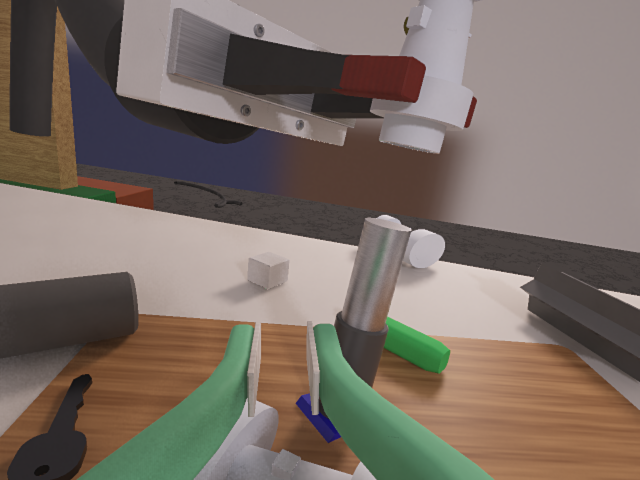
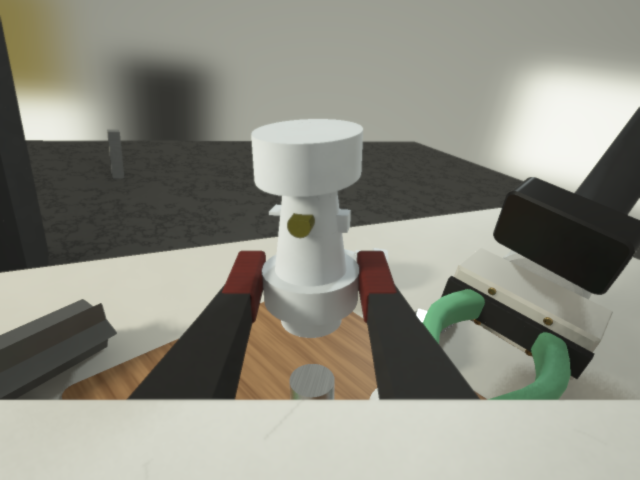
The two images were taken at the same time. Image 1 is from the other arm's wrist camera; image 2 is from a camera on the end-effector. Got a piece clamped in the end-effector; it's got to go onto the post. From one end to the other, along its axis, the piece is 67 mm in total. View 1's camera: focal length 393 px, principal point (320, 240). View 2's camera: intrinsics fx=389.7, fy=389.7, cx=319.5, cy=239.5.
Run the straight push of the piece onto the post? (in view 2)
Yes. It's lined up and straight, so slide it straight on.
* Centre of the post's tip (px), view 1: (388, 224)
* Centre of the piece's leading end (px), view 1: (408, 147)
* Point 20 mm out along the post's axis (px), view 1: (402, 171)
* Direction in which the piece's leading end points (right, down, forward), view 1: [-0.21, 0.95, 0.23]
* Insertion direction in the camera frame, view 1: [-0.21, 0.95, 0.23]
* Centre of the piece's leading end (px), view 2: (311, 319)
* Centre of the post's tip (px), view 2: (312, 379)
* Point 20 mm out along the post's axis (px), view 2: (311, 338)
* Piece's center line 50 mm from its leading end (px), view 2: (309, 184)
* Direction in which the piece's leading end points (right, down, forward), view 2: [0.00, 0.91, 0.41]
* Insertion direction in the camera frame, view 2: [0.00, 0.91, 0.41]
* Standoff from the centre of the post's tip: 28.6 mm
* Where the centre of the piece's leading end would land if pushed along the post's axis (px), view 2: (312, 379)
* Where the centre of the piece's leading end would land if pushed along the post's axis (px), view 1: (388, 224)
